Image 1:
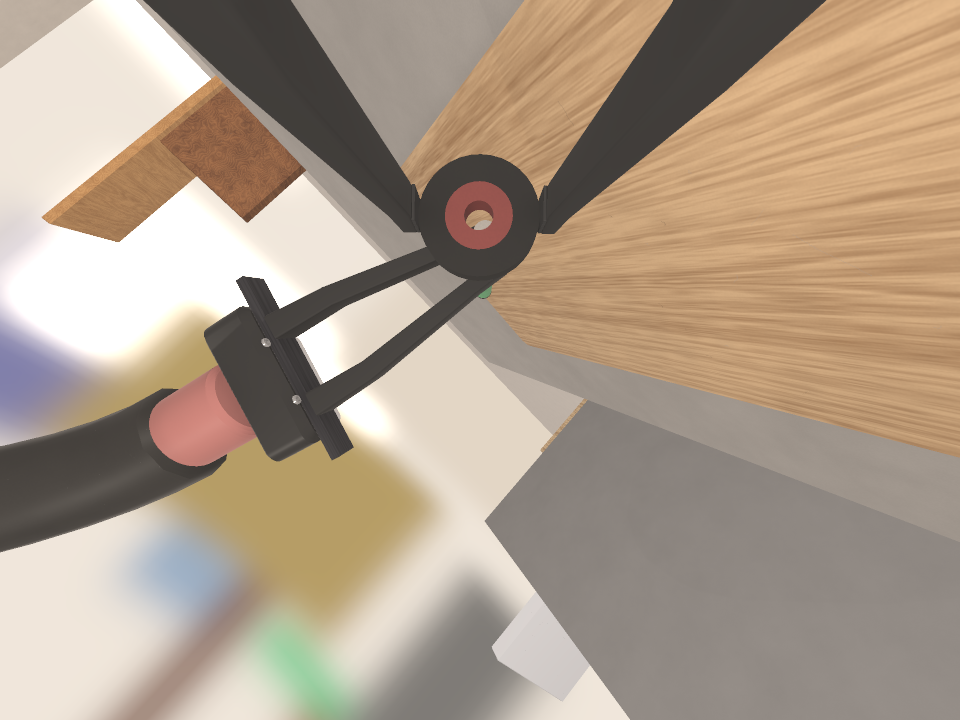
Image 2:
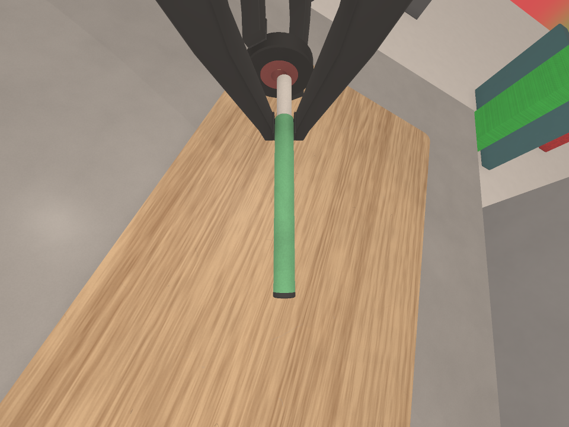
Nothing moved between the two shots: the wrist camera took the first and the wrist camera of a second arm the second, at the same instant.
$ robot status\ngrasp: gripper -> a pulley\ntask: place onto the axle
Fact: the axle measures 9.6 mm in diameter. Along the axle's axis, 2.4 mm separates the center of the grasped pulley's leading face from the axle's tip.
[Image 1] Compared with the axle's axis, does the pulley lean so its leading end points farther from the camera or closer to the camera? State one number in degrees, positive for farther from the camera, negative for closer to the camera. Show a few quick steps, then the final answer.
If it were straight, the pulley would be seen about 19° from end-on
It's seen about 19° from end-on
Its back end leans 19 - 19 = 0°
=> 0

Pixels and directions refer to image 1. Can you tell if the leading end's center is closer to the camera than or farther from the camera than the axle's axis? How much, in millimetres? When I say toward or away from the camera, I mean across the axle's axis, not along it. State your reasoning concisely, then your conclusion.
Image 1: leading end at x=479, y=223, axle at x=485, y=232
Image 2: leading end at x=279, y=76, axle at x=284, y=80
Let g be the gap along the axis, d the offset away from image 1's camera, and s the offset to the right in image 1
s ≈ -2.3 mm
In image 1 it looks 3.0 mm out along the axis: 0.3 g + 0.95 d + 0.02 s = 3.0
In image 2 it looks 2.3 mm out along the axis: 0.75 g - 0.32 d - 0.58 s = 2.3
Solving: g = 2.3 mm, d = 2.5 mm
=> 2.5 mm farther
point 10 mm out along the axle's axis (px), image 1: x=485, y=223
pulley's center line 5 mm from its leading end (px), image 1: x=479, y=219
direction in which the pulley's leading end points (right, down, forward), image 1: [0.03, -0.01, 1.00]
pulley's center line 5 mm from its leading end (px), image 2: x=279, y=69
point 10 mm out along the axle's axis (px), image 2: x=284, y=67
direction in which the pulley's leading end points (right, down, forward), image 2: [0.01, 0.98, -0.18]
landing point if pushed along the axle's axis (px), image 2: x=279, y=79
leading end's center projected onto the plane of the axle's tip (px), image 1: x=479, y=225
